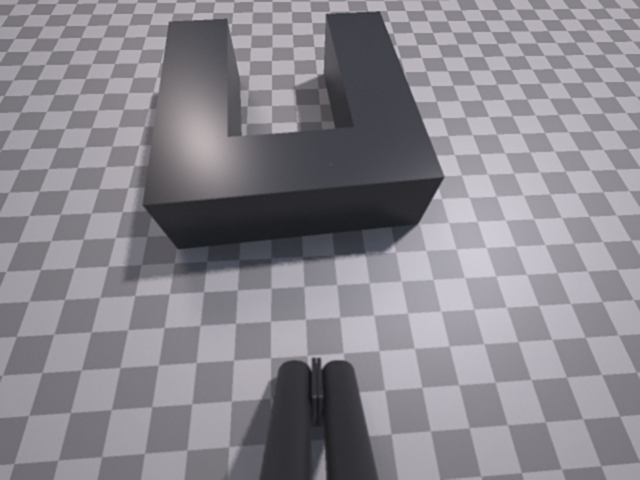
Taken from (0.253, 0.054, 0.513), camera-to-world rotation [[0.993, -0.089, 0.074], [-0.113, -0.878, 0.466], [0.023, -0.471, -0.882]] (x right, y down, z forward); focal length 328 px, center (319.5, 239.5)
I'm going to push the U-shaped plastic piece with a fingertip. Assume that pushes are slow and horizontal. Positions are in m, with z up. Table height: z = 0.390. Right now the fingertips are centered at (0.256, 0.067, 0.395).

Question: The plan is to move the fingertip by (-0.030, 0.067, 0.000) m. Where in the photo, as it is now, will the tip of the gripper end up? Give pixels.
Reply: (229, 210)

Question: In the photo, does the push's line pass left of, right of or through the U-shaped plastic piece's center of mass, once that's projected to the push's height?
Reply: Left of it

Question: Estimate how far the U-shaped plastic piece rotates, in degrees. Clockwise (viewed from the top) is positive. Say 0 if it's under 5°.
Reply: 11
